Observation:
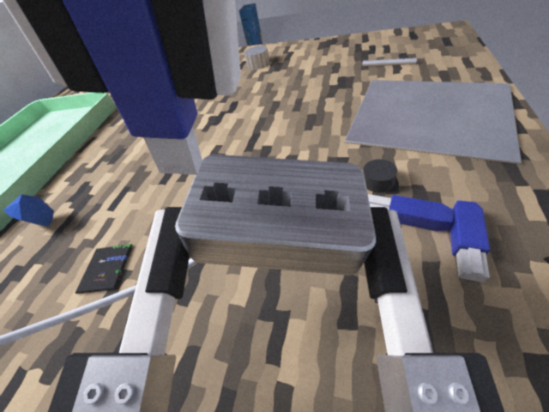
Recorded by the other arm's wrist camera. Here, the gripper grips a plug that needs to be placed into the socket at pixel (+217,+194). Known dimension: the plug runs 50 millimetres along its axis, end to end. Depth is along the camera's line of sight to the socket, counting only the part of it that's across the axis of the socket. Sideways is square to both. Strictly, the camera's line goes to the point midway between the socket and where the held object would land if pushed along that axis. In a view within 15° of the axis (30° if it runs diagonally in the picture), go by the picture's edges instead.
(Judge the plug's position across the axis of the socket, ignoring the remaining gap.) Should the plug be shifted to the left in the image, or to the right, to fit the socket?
It should be shifted to the right.
